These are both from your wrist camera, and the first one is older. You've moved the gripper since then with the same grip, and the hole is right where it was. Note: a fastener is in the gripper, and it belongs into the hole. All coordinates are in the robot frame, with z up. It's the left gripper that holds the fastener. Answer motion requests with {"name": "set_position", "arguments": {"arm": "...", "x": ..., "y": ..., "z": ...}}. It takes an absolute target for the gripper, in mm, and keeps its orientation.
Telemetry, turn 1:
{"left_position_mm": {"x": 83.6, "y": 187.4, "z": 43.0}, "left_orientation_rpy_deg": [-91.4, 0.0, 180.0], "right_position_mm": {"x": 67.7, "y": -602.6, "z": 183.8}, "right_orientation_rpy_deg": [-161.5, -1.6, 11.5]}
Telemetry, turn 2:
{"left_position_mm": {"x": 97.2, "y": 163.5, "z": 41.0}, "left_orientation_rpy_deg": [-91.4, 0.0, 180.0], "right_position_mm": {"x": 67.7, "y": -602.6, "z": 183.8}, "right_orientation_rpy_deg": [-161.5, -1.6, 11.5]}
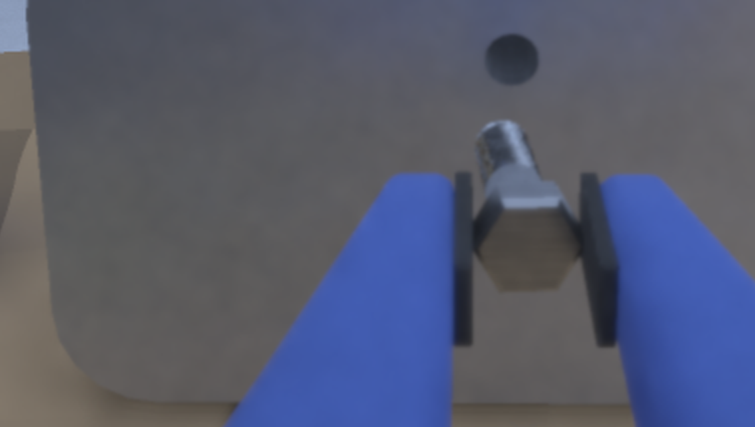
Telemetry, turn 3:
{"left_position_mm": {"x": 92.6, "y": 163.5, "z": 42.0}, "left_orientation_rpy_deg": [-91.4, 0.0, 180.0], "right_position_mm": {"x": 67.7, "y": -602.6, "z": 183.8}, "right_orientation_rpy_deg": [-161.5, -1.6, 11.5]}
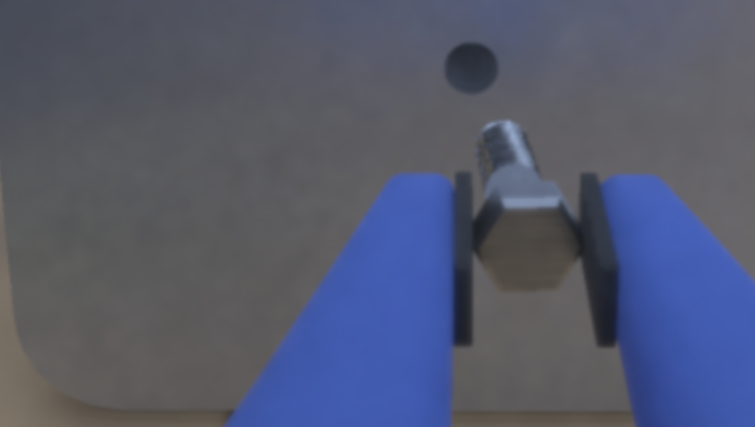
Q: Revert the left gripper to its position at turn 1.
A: {"name": "set_position", "arguments": {"arm": "left", "x": 83.6, "y": 187.4, "z": 43.0}}
